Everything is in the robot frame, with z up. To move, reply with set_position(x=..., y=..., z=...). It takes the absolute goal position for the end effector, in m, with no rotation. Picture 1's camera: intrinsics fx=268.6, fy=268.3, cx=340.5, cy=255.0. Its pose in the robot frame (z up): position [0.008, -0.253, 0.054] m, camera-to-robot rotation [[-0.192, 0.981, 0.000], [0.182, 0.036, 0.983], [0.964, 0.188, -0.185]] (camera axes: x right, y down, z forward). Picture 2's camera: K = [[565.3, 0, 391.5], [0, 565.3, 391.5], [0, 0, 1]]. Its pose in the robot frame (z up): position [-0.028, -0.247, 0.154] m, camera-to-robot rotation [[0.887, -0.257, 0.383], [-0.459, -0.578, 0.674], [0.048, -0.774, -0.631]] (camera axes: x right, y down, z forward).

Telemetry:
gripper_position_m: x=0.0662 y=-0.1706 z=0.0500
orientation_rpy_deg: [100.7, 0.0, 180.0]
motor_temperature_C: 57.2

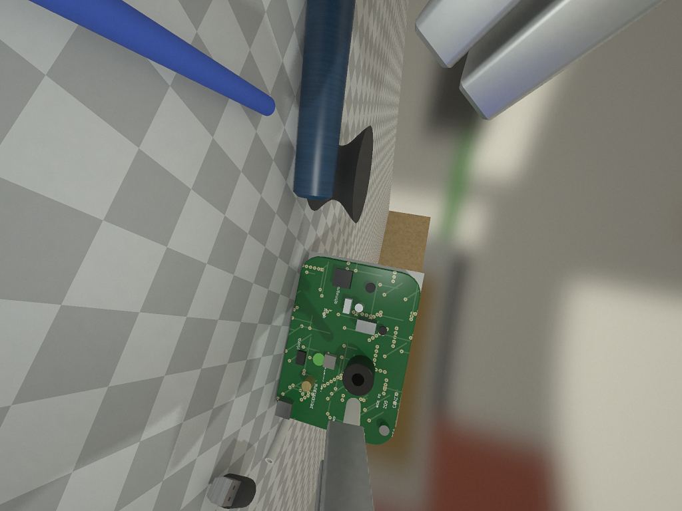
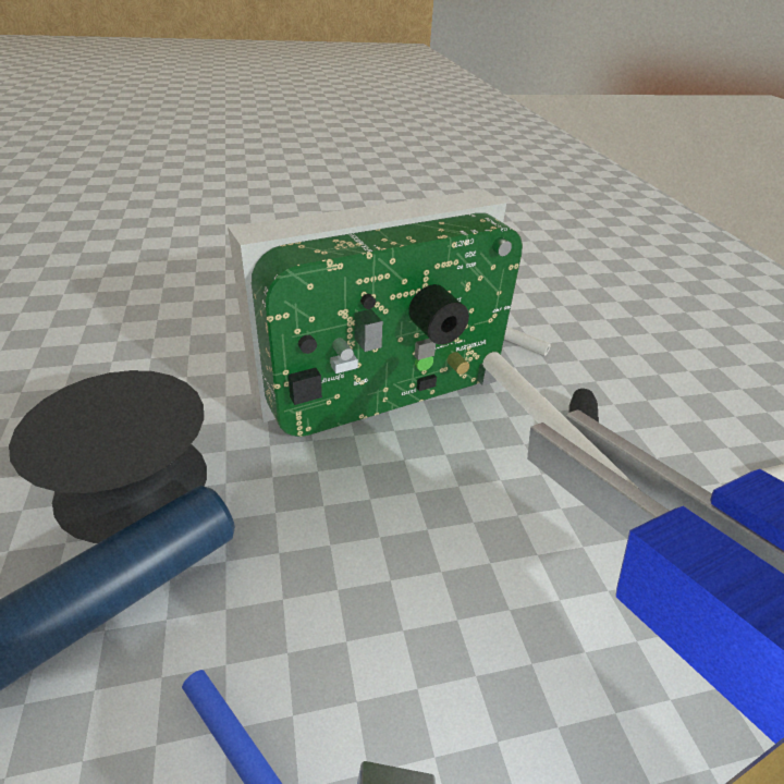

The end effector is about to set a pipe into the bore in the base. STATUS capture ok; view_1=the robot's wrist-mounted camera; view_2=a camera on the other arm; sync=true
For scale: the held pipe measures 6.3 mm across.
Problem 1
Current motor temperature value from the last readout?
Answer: 57.2 C

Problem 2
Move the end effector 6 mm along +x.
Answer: set_position(x=0.0722, y=-0.1706, z=0.0500)

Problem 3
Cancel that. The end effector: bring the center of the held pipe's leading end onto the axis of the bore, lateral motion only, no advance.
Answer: set_position(x=0.0661, y=-0.1706, z=0.0488)
